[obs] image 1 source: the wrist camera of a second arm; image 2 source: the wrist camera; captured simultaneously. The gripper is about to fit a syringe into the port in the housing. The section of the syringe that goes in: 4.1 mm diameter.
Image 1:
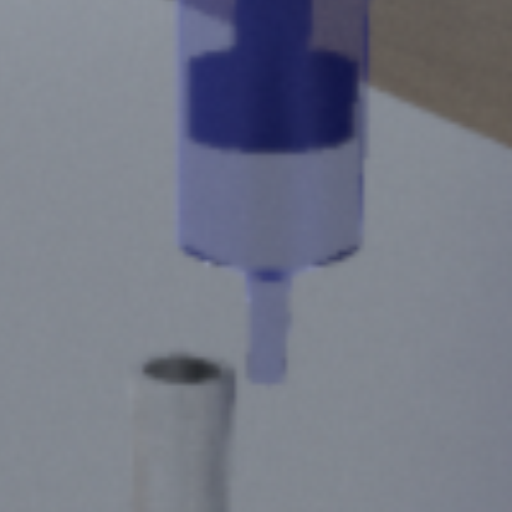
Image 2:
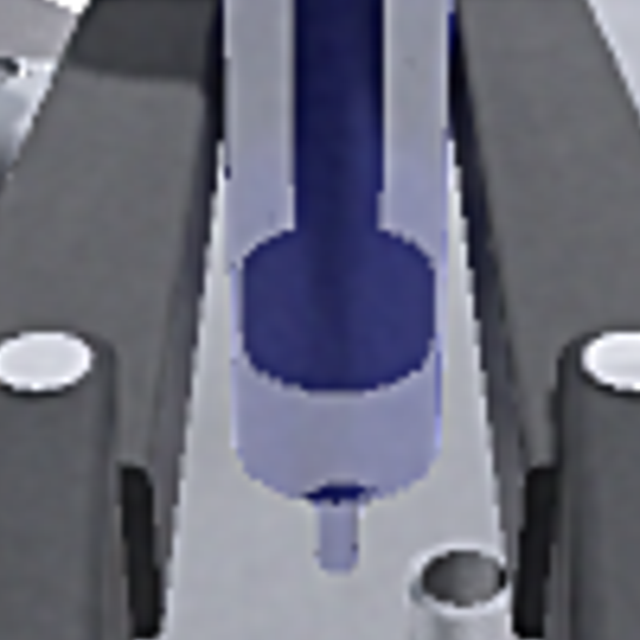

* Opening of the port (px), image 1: (182, 370)
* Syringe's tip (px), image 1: (267, 379)
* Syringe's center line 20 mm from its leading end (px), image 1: (270, 163)
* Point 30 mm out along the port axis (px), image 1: (190, 52)
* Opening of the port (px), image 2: (463, 578)
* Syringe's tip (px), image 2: (337, 561)
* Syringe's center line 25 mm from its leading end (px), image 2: (337, 314)
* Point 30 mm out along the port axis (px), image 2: (464, 279)
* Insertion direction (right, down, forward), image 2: [0.04, 0.91, 0.41]
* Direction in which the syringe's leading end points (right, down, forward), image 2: [0.00, 0.91, 0.41]
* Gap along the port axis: 2 mm
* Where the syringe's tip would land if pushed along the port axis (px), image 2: (338, 579)
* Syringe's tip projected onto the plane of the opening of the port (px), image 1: (266, 400)
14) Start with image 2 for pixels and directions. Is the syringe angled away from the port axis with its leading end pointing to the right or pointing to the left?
Left
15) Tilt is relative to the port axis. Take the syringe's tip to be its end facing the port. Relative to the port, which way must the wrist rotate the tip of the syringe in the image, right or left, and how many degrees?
Right, 2 degrees
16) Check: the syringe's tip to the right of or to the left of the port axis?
Left
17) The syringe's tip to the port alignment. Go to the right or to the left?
Right
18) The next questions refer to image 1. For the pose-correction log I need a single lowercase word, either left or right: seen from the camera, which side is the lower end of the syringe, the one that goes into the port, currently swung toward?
right
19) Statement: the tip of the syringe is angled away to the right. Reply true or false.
true
